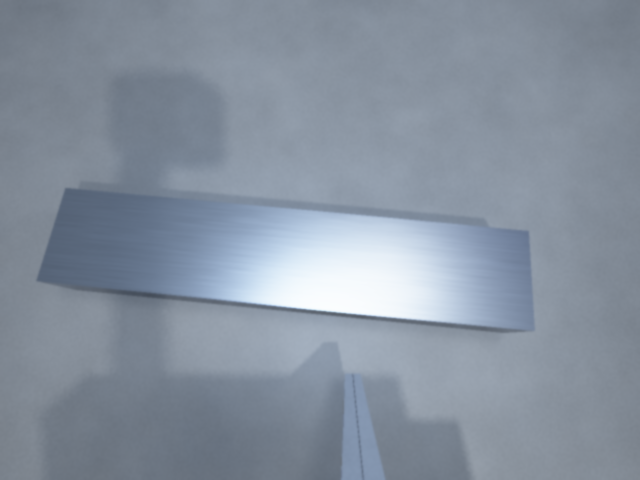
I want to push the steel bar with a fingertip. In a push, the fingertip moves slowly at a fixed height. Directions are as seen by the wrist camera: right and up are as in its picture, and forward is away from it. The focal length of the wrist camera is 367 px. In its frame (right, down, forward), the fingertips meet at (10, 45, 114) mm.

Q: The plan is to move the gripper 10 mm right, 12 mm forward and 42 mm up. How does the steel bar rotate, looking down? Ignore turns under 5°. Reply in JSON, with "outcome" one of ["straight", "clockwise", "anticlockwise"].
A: {"outcome": "anticlockwise"}

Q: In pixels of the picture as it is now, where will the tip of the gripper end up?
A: (378, 248)

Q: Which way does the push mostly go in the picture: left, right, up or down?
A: up

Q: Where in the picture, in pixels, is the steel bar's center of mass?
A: (289, 262)

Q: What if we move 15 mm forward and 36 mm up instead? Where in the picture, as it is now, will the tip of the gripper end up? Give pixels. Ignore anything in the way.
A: (347, 266)

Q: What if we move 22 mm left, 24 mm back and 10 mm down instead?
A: (270, 464)
